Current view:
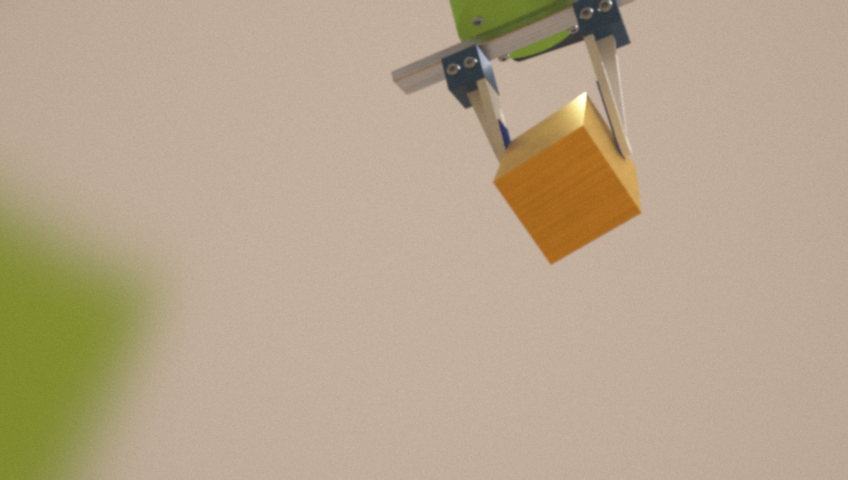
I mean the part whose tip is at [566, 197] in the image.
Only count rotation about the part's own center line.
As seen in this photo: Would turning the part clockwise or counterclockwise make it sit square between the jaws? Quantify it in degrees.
12.2 degrees clockwise
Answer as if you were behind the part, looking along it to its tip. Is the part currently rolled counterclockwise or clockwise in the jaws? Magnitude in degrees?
12.2 degrees clockwise
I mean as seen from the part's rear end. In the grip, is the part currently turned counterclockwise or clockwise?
Clockwise
